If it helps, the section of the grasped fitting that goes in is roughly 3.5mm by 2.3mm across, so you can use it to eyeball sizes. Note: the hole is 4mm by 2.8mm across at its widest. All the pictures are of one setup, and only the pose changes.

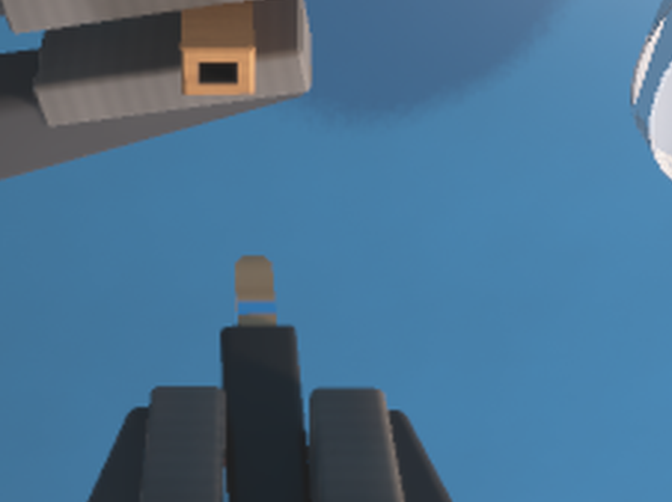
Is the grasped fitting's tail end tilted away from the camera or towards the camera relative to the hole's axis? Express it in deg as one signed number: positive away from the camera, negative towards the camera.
-0.1
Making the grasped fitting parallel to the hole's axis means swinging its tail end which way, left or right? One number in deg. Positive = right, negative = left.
-1.6

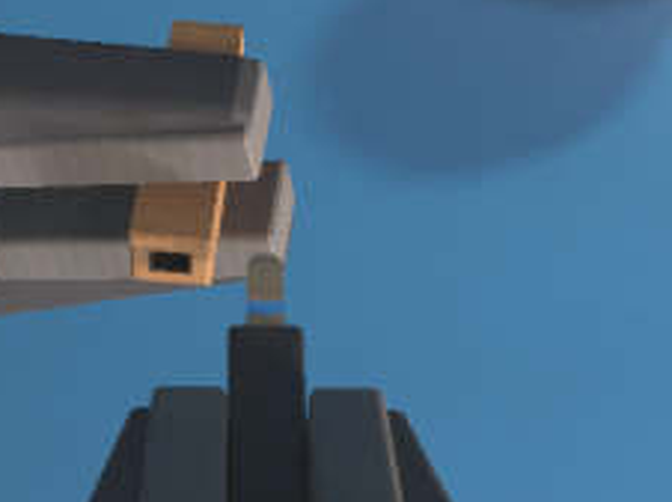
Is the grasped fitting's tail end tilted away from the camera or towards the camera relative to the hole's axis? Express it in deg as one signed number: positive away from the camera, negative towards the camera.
-2.9
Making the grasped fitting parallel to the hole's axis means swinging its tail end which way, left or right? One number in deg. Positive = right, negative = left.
-5.4

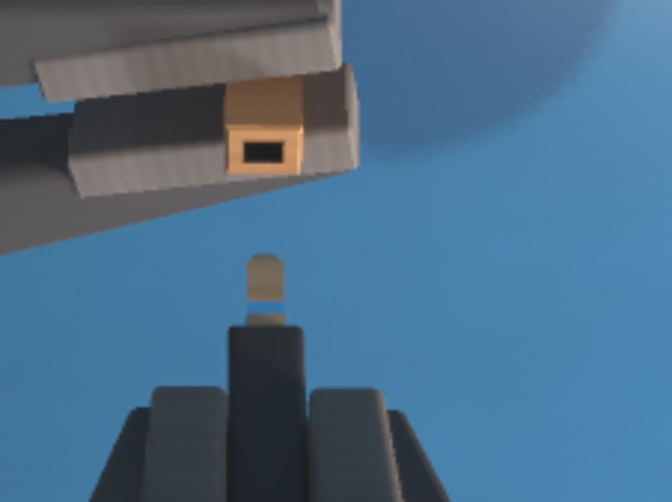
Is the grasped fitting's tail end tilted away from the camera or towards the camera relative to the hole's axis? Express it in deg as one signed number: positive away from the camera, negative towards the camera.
0.0
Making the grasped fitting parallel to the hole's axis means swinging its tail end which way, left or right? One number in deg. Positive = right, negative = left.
0.0
